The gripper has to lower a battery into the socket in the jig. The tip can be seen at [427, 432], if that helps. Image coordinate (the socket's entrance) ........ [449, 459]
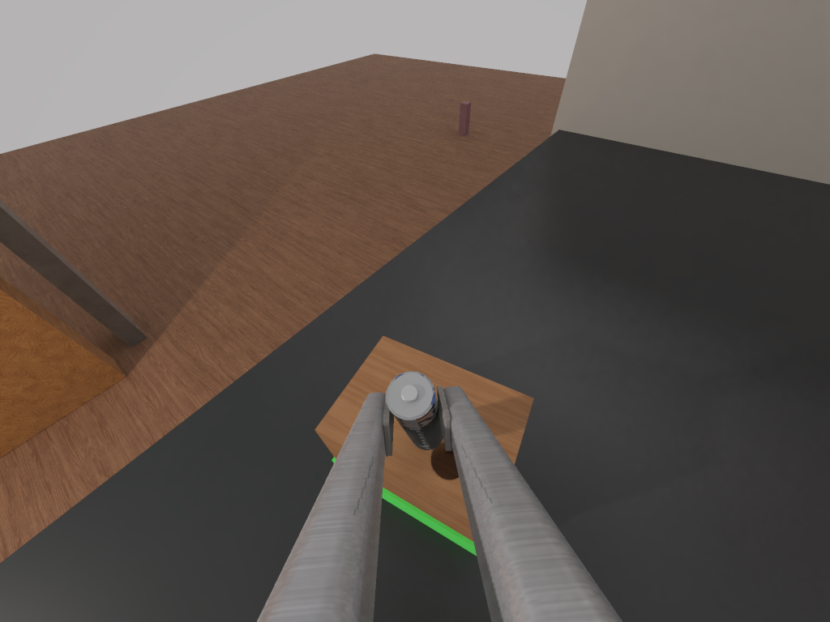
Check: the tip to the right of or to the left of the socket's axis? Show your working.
Tip at [427, 432], socket at [449, 459]
Gap along the axis ≈ 7.6 mm
Pushed straight in, it lands at [427, 438]
Its miss has a component of 23.3 px to the left
Scale that way ≈ 2.35 px/mm
Offset = 23.3 / 2.35 = 9.9 mm
So: left
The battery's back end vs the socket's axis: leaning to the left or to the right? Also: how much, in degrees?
4 degrees left
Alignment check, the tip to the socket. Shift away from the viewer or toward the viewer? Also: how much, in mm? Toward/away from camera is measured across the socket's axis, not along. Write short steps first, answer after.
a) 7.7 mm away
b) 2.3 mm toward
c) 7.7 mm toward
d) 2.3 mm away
Tip at [427, 432], socket at [449, 459]
Gap along the axis ≈ 7.6 mm
Pushed straight in, it lands at [427, 438]
Its miss has a component of 18.6 px away from the viewer
Scale that way ≈ 2.43 px/mm
Offset = 18.6 / 2.43 = 7.7 mm
So: c
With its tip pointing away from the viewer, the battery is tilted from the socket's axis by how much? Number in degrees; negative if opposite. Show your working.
Tip at [427, 432]
50 mm back along its center line: [410, 394]
If it were straight, that would be at [426, 369]
The difference has a component of 24.5 px toward the viewer
At about 3.08 px/mm, that's 24.5 / 3.08 = 8.0 mm
Its back end leans asin(8.0 / 50) = 9° that way, so its tip points away from the viewer
So: 9
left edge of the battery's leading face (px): [410, 430]
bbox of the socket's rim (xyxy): [431, 441, 467, 479]
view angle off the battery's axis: 13 degrees
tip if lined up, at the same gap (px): [450, 453]
